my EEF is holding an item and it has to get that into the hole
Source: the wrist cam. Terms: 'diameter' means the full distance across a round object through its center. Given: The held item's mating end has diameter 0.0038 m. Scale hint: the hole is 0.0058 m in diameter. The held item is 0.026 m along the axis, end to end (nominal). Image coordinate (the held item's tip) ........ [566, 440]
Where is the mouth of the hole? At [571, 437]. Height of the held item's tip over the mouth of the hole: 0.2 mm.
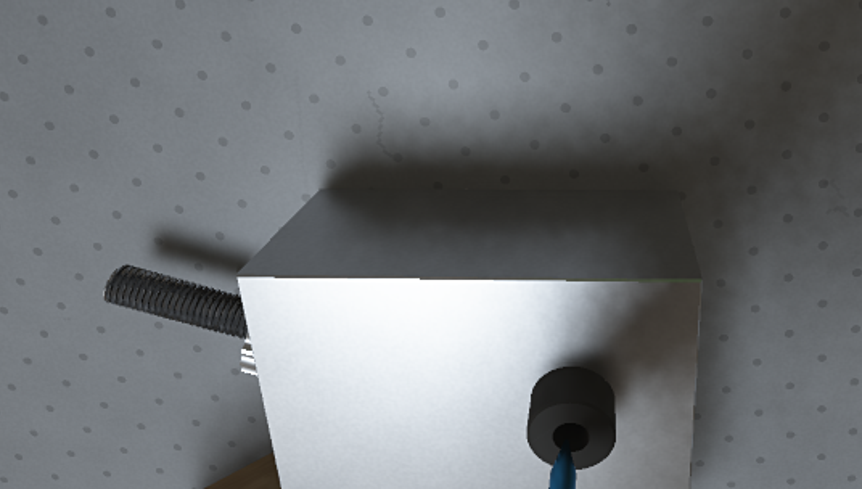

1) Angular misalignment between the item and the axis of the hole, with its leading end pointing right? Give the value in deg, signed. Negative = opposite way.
1.3
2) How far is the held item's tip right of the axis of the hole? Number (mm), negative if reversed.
-1
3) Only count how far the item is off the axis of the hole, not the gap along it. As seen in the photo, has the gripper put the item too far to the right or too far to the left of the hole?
It has put it too far to the left.
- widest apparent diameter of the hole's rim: 37 px
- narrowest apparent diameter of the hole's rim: 29 px
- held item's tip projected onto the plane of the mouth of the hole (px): [566, 439]
